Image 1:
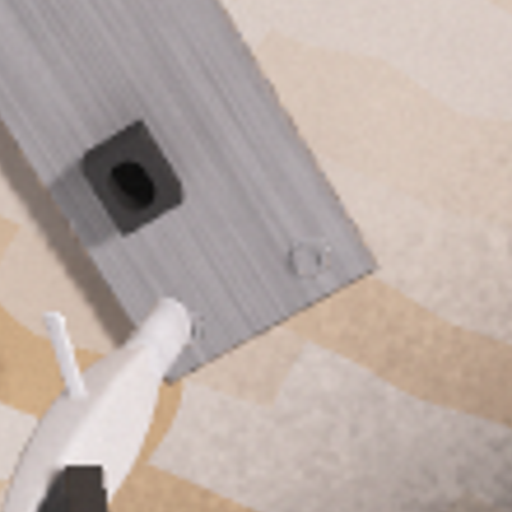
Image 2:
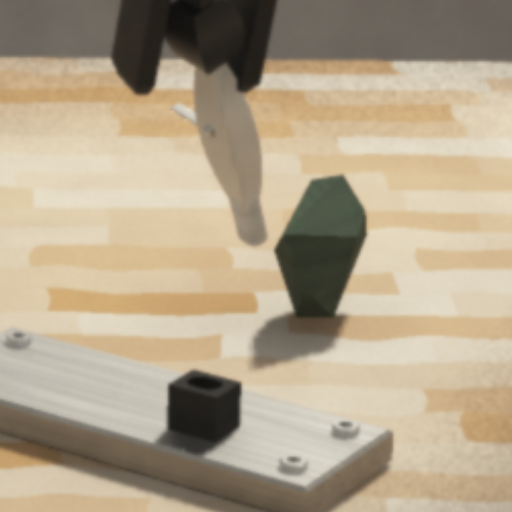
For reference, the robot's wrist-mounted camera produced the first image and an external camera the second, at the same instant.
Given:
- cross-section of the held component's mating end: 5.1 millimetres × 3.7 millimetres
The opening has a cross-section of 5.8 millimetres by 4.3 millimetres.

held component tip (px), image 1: (171,319)
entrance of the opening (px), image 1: (131,186)
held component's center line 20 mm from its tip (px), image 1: (89,439)
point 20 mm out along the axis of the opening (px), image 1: (127,239)
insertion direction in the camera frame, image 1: [0.13, -0.37, 0.92]
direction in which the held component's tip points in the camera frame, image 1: [0.46, -0.56, 0.69]
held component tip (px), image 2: (253,236)
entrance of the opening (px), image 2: (204,383)
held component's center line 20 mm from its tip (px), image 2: (229,138)
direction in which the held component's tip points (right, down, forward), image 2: [0.21, 0.71, 0.67]
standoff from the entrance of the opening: 25.8 mm
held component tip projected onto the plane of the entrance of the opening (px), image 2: (247,393)
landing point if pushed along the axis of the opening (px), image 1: (171,242)
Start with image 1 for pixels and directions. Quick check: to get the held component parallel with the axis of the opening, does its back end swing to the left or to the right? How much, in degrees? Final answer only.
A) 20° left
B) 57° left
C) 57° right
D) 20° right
D
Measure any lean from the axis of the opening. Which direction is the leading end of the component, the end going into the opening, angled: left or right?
right
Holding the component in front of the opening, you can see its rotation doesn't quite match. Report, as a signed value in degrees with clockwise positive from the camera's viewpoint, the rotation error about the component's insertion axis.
+19 degrees
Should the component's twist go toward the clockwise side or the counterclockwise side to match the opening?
counterclockwise
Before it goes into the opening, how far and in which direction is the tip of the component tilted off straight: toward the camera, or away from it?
16° toward the camera
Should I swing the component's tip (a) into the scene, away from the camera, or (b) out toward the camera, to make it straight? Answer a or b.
a
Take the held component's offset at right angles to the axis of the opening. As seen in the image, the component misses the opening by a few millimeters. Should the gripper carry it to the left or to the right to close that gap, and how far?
To the left, 4.4 mm
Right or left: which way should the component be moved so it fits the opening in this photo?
left
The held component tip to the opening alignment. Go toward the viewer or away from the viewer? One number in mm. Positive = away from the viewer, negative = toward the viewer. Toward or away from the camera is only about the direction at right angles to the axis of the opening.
-6.1
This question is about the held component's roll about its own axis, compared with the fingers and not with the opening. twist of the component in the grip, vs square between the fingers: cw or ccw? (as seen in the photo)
ccw
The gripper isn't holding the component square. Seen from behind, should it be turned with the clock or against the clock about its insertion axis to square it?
It should be turned with the clock.
